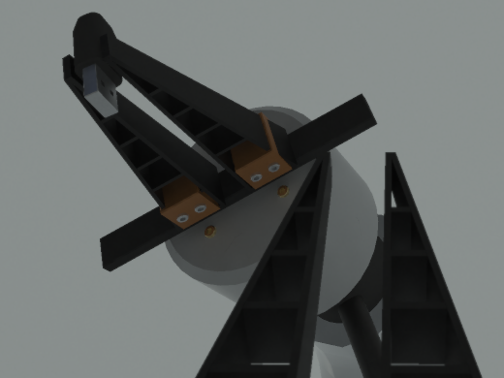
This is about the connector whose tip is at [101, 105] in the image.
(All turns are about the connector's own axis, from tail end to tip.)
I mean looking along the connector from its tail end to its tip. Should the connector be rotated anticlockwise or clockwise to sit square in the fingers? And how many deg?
7 degrees clockwise

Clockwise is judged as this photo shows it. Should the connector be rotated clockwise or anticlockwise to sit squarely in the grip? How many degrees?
7 degrees anticlockwise

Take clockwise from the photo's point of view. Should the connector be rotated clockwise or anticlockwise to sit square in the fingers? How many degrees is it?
7 degrees anticlockwise

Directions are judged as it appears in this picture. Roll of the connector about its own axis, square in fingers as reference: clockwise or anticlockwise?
clockwise
